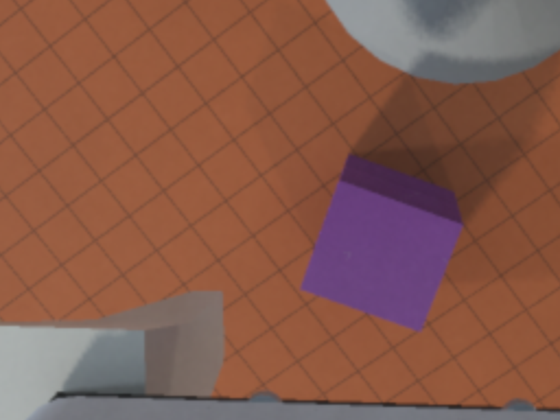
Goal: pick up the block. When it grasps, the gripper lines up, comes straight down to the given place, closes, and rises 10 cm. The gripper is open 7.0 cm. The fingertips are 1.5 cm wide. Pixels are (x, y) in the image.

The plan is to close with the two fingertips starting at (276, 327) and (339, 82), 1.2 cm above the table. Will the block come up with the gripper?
Yes
